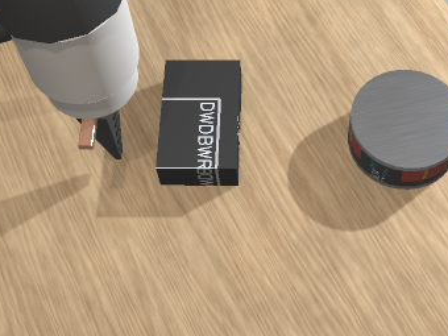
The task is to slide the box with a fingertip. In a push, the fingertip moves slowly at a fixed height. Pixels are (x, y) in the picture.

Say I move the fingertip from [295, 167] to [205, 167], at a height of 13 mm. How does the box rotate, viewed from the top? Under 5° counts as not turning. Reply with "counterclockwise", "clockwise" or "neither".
clockwise
